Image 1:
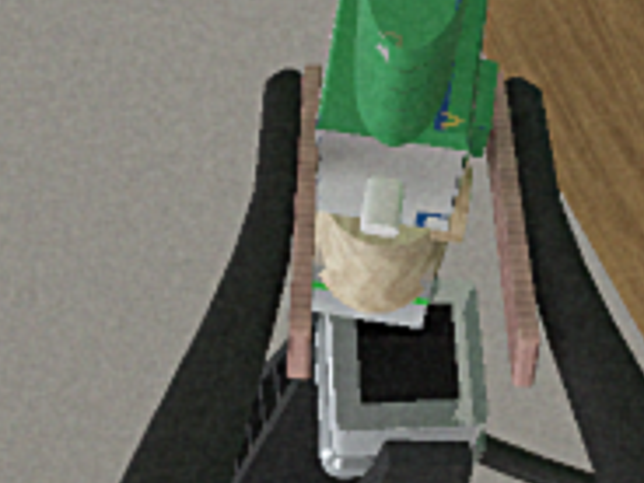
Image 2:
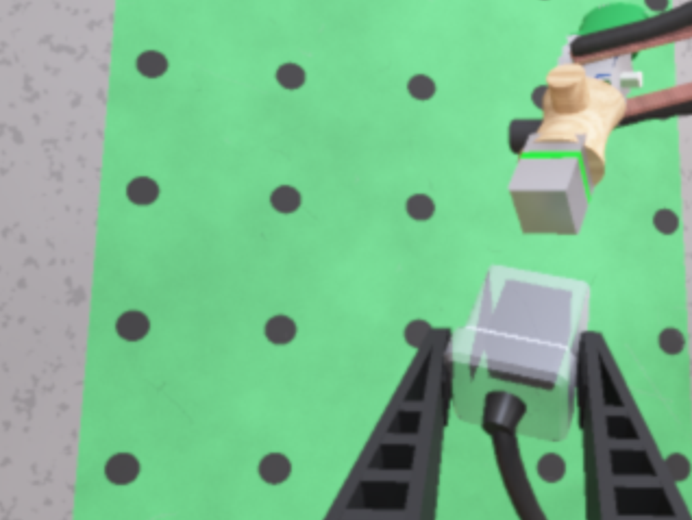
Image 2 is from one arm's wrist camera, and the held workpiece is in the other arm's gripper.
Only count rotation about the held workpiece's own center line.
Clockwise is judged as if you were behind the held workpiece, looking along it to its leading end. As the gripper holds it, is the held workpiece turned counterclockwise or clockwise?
Clockwise
